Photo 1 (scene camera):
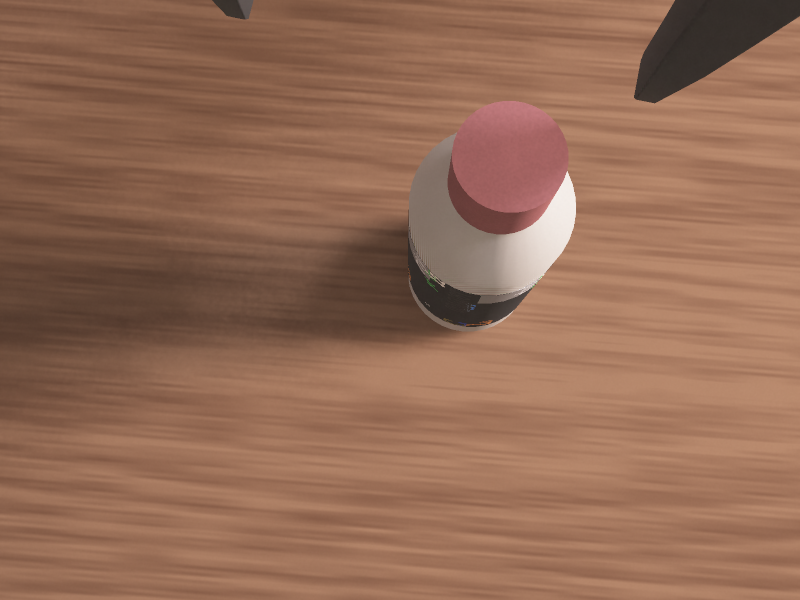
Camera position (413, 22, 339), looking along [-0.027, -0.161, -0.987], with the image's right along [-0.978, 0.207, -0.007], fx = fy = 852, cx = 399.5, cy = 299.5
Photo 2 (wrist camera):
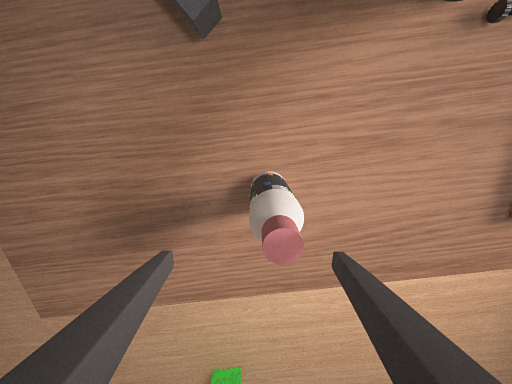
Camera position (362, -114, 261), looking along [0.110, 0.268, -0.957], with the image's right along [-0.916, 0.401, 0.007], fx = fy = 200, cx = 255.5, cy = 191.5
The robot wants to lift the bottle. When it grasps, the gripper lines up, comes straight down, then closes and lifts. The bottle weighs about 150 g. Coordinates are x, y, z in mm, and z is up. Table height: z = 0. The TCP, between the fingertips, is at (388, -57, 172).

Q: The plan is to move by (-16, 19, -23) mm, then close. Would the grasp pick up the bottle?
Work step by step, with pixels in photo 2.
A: Open fingertips: (224, 250) and (351, 251)
Their height above the table: 149 mm
Way in: clear.
Between the pads: nothing. They close 6 mm short of it.
Answer: No

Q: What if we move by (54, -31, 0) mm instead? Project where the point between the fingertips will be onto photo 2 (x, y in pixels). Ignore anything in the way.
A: (129, 247)

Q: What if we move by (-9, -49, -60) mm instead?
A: (238, 151)

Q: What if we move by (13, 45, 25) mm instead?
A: (267, 377)

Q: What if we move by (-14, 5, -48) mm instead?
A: (273, 218)

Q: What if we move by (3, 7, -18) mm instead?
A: (253, 251)

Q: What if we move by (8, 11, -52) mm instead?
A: (250, 232)

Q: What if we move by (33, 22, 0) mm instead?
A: (214, 309)

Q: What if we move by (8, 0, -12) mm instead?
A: (240, 250)
